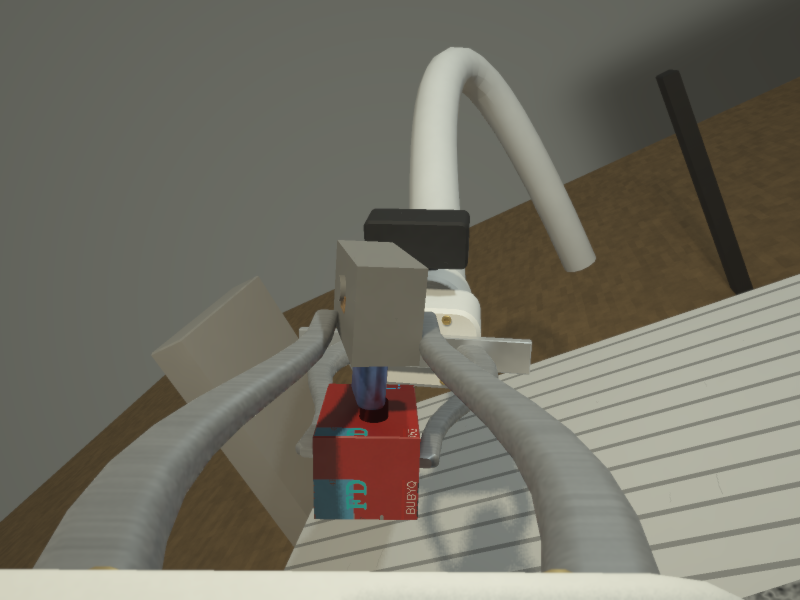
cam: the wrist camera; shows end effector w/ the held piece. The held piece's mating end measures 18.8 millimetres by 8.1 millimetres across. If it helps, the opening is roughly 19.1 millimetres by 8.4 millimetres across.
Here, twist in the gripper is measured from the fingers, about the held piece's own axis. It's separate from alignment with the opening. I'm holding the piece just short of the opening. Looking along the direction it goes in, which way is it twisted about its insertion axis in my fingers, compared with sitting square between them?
Counterclockwise
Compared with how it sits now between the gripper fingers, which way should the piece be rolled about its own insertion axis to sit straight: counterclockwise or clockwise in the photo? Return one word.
clockwise
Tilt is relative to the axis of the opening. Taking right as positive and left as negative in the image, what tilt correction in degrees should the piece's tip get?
3°
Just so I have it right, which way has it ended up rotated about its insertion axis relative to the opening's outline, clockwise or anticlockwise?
Anticlockwise
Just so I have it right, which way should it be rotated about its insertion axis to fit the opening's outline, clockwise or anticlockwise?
Clockwise
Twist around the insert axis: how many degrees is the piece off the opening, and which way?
13°, counterclockwise
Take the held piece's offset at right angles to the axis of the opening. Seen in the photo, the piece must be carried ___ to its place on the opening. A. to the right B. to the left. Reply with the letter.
A
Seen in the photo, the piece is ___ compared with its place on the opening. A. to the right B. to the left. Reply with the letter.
B
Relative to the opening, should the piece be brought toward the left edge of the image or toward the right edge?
It should be brought toward the right edge.
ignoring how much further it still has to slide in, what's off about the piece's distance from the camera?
it's too far
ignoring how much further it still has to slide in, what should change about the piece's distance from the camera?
make it closer
